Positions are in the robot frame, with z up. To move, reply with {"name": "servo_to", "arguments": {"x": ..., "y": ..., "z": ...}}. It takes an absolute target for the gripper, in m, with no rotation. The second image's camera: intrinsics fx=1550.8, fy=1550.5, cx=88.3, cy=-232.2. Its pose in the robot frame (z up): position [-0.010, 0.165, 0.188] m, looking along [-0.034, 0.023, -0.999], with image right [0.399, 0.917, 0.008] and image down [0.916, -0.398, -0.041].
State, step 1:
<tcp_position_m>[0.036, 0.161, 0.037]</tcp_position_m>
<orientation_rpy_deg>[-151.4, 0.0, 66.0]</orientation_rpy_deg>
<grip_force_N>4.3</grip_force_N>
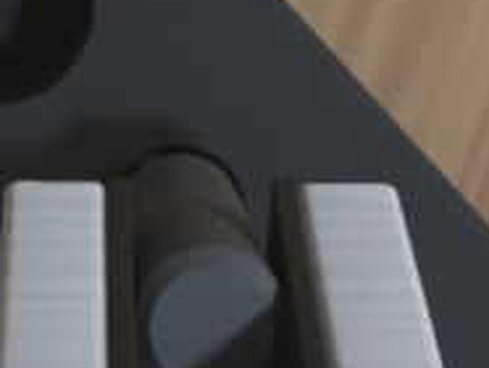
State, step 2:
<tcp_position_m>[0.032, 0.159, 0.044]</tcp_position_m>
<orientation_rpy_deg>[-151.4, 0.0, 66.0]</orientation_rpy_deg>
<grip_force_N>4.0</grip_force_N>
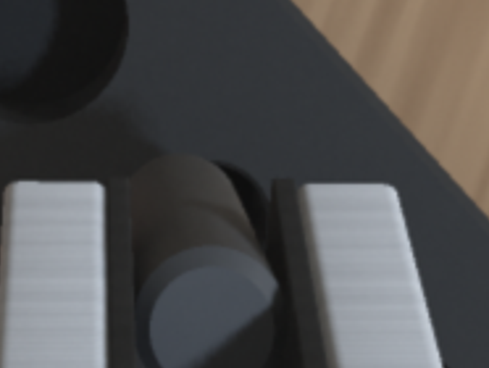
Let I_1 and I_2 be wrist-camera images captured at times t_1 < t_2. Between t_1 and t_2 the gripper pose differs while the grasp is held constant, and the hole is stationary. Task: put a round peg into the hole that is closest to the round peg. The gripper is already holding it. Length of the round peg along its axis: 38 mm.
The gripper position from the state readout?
[0.032, 0.159, 0.044]
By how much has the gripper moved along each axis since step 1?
[-0.004, -0.002, 0.007]
